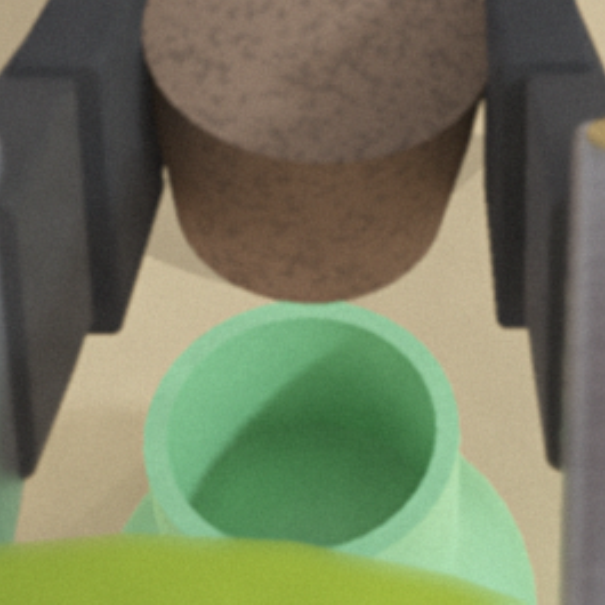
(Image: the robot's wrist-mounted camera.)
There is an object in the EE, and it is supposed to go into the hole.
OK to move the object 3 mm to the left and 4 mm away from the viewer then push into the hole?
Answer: Not yet. That move goes the wrong way. Swing the object's back end 5° to the left, pivoting on its lower end. Shift the object 3 mm to the left and 4 mm toward the viewer. Then guide it straight in.

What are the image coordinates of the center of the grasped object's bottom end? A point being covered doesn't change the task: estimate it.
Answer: (310, 194)

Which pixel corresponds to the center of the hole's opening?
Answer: (302, 429)

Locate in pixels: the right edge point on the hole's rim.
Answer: (435, 415)

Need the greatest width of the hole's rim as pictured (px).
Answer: 271 px

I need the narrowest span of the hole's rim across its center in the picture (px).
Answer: 232 px

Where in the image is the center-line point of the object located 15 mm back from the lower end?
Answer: (316, 93)

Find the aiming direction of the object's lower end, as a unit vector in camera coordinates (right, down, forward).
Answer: [-0.10, 0.68, 0.72]

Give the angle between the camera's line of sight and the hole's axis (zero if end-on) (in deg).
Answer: 32°

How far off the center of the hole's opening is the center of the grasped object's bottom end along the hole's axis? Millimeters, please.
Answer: 37 mm

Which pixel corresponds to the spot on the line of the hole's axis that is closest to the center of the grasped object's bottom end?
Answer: (283, 232)

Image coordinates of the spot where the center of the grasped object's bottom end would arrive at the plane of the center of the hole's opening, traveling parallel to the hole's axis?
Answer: (325, 392)
